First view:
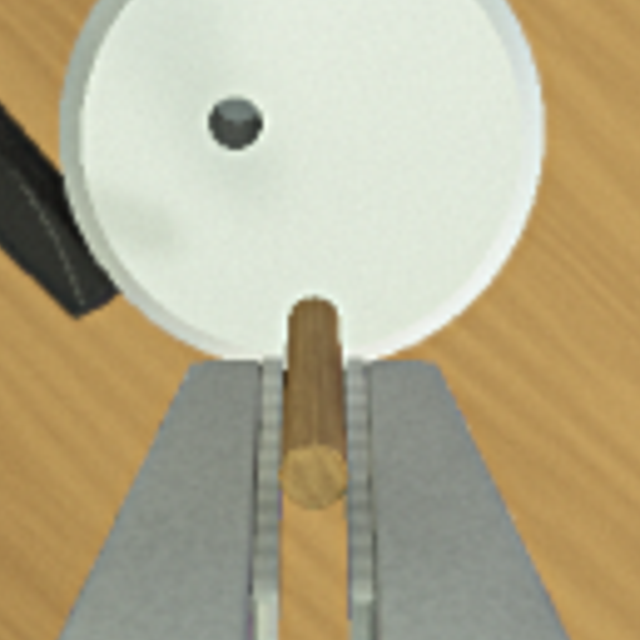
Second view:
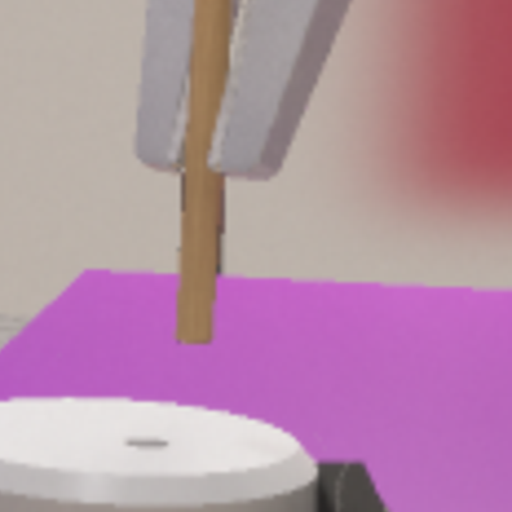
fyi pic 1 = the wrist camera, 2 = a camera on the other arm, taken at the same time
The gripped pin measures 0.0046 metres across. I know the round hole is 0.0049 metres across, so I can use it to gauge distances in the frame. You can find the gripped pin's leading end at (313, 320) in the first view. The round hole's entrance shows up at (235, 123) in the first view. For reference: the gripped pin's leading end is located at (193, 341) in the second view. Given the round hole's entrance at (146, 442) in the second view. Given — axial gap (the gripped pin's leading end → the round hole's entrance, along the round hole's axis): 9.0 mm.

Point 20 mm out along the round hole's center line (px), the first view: (230, 164)
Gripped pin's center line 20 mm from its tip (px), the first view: (313, 383)
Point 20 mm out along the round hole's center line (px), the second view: (157, 257)
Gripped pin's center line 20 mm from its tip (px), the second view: (203, 176)
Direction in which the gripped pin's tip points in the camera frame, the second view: [-0.06, 1.00, 0.02]
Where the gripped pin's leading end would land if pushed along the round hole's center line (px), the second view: (189, 416)
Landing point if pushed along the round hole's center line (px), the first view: (311, 294)
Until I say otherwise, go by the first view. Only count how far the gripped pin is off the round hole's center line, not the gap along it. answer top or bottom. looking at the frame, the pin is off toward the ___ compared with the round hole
bottom
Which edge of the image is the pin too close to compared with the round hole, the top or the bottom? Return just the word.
bottom
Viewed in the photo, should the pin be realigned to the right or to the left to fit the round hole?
Left
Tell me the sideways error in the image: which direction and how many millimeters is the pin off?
Right, 7.0 mm
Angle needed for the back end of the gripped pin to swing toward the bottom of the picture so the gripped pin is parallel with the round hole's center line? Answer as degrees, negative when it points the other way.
2
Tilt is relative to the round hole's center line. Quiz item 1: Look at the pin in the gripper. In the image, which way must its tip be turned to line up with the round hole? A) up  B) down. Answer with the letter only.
A
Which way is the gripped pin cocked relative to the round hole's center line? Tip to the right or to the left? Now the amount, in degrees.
1 degree right
